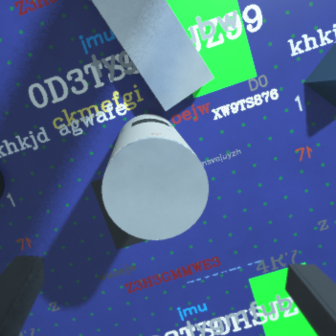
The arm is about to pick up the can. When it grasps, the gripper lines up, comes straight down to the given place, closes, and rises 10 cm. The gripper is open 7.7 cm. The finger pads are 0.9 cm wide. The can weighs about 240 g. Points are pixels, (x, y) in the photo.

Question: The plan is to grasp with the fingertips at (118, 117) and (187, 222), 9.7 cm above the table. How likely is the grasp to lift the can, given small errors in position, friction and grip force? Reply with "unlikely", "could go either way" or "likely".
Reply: likely
